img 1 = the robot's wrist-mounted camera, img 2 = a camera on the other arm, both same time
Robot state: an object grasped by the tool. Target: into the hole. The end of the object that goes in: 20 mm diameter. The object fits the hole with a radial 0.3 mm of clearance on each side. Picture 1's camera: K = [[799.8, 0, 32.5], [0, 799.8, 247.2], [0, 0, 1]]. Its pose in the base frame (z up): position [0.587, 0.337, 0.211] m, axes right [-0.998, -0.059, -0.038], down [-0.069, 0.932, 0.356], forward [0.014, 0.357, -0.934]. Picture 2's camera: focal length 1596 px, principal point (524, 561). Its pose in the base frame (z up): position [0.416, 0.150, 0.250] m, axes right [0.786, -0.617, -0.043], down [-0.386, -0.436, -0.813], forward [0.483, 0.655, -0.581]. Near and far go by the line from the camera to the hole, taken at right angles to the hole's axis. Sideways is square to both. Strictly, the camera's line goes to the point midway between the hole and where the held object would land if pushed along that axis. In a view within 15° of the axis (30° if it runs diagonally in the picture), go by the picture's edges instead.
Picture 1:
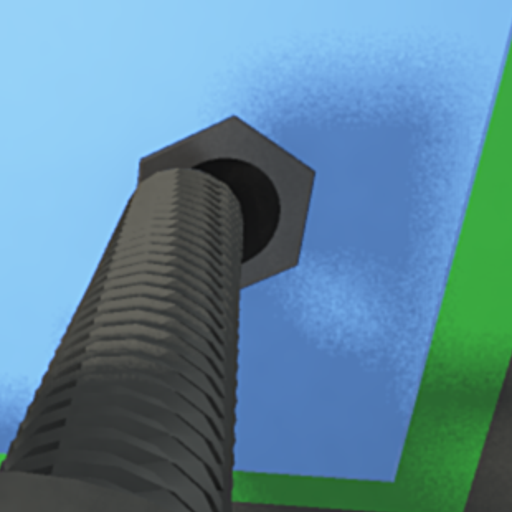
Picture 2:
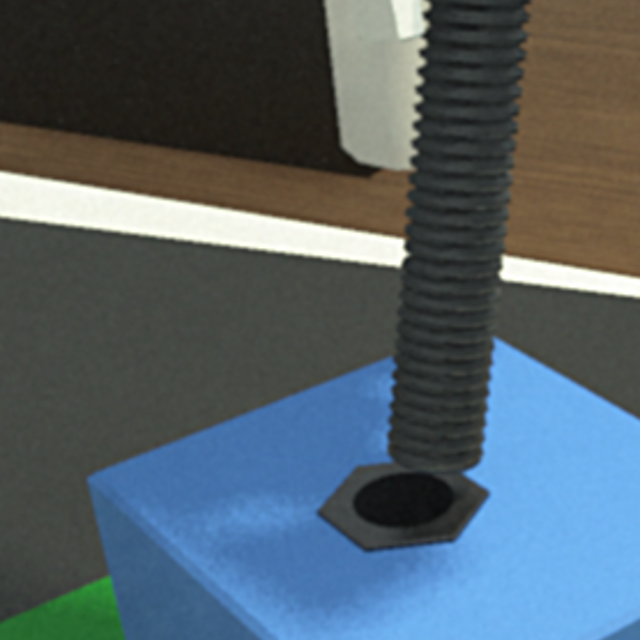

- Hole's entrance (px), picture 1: (221, 214)
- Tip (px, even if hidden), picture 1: (182, 222)
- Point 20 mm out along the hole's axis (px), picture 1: (244, 256)
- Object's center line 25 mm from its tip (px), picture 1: (167, 280)
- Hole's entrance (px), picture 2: (403, 499)
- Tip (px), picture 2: (434, 455)
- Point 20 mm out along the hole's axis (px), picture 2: (394, 412)
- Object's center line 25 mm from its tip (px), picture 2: (445, 337)
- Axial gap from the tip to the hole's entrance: 7.2 mm
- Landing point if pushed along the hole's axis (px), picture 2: (437, 486)
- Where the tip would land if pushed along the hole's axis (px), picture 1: (176, 209)
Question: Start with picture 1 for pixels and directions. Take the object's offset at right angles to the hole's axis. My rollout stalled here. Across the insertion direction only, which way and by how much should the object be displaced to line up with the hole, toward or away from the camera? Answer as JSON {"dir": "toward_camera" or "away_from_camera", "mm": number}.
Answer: {"dir": "away_from_camera", "mm": 4.6}
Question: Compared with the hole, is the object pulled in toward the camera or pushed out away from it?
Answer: Pulled in
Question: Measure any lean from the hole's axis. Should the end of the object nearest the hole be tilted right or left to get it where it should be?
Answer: left
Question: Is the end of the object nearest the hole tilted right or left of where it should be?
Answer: right
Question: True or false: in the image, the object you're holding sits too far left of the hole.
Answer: True
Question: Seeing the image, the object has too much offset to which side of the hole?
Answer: The left
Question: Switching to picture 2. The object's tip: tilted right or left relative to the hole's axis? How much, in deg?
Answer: 9.7 degrees left
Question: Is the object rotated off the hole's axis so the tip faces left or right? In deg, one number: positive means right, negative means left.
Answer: -9.7
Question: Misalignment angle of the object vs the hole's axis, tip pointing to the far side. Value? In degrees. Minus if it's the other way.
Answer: -7.6
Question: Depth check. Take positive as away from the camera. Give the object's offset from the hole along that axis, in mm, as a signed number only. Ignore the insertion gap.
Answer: +3.8
